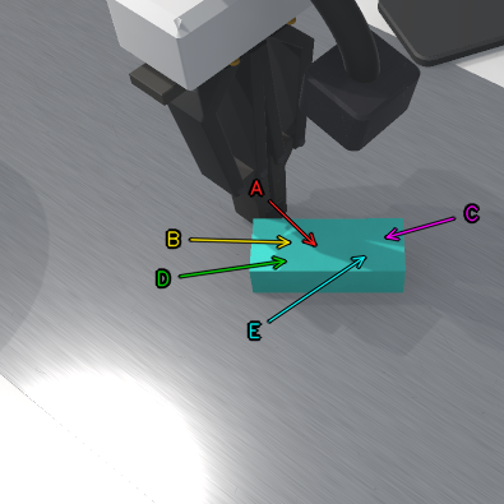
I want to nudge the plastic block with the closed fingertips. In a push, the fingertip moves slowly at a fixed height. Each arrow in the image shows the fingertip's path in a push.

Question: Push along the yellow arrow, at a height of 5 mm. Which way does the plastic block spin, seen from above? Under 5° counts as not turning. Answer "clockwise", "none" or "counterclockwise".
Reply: clockwise

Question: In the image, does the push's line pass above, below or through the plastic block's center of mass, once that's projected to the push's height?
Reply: Above it

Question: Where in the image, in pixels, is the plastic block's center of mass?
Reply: (328, 255)

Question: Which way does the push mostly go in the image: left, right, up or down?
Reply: right

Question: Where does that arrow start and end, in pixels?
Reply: From (190, 239) to (288, 242)
